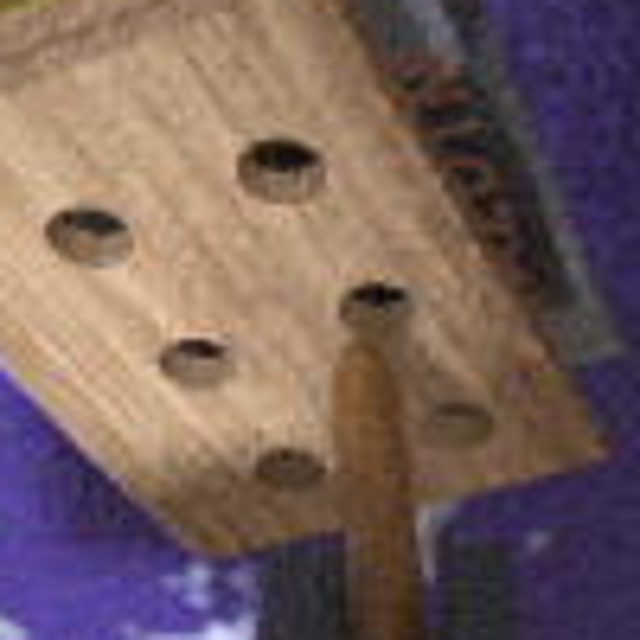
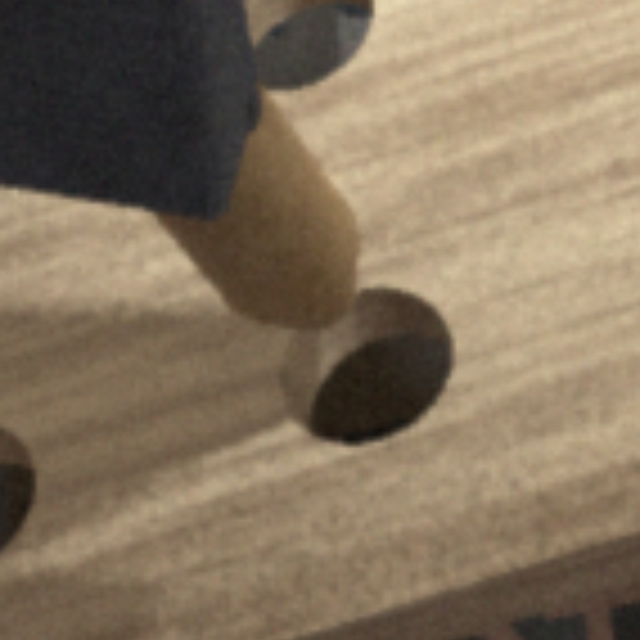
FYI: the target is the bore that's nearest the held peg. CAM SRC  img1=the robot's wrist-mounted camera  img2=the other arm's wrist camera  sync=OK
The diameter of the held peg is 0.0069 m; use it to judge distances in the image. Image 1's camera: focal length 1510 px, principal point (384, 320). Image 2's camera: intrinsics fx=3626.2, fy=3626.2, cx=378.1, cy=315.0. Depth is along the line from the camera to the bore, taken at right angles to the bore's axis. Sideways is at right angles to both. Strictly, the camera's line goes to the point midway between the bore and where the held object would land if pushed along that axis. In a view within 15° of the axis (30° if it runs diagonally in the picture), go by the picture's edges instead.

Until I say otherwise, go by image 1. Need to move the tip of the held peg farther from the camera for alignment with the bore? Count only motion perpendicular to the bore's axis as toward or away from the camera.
No
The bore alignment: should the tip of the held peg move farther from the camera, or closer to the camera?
Closer
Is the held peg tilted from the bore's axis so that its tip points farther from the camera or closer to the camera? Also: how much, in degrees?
0.0°
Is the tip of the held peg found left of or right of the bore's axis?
Left
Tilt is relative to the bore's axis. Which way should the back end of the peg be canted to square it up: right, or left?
It should be canted left.
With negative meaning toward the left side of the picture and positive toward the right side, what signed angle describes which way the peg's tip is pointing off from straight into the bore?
-5.2°
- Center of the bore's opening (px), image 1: (377, 311)
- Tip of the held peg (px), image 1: (361, 351)
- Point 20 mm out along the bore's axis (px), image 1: (374, 478)
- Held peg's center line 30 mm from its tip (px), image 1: (386, 624)
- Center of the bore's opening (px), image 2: (366, 365)
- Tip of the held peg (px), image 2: (316, 292)
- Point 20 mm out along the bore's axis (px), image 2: (223, 125)
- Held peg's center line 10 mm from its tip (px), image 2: (239, 192)
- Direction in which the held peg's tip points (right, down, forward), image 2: [0.31, 0.42, 0.86]
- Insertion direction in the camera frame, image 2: [0.29, 0.50, 0.82]
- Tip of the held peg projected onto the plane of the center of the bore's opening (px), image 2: (340, 333)
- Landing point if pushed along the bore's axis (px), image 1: (362, 321)
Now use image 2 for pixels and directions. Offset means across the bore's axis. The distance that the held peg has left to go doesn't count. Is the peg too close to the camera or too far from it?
Too far
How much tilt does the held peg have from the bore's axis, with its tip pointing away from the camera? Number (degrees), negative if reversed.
3.9
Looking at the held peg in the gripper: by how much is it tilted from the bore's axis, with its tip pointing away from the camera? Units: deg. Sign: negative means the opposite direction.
3.9
